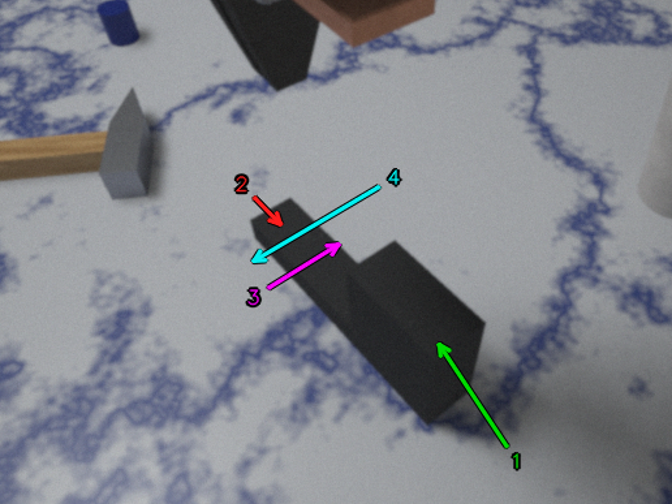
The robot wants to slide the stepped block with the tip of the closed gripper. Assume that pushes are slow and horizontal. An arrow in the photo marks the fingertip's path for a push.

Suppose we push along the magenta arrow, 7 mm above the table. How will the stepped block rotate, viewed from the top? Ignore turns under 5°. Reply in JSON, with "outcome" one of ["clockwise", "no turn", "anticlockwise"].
{"outcome": "clockwise"}

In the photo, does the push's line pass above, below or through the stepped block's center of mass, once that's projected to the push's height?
Above it

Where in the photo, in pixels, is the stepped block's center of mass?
[380, 311]

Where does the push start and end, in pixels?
From [268, 287] to [338, 244]
